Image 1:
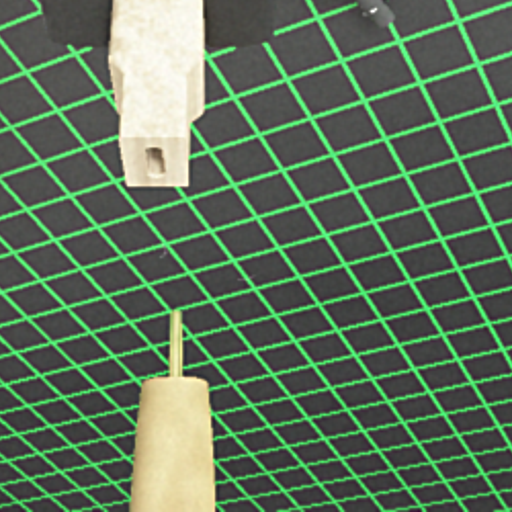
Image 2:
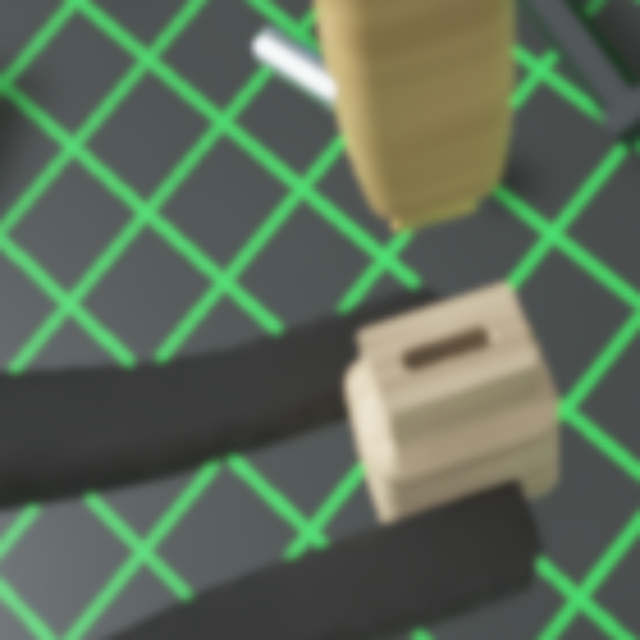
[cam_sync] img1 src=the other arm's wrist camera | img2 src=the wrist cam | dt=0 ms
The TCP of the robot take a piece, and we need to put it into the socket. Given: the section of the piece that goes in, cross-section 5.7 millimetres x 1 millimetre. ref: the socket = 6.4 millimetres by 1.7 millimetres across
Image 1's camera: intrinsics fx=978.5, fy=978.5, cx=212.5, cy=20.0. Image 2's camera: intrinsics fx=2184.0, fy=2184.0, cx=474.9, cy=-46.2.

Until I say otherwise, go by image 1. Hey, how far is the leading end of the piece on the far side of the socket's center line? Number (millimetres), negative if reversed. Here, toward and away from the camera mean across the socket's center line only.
0
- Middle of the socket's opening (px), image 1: (155,162)
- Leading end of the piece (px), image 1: (176,319)
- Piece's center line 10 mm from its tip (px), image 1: (174,436)
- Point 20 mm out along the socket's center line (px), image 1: (147,368)
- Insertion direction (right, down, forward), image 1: [0.00, -0.83, 0.56]
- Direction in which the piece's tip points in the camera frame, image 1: [-0.01, -0.83, 0.56]
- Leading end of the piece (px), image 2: (436,215)
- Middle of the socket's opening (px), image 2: (448,347)
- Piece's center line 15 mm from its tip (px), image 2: (424,100)
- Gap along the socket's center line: 16 mm
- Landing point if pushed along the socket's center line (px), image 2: (445,314)
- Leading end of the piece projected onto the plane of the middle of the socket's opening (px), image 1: (179,165)
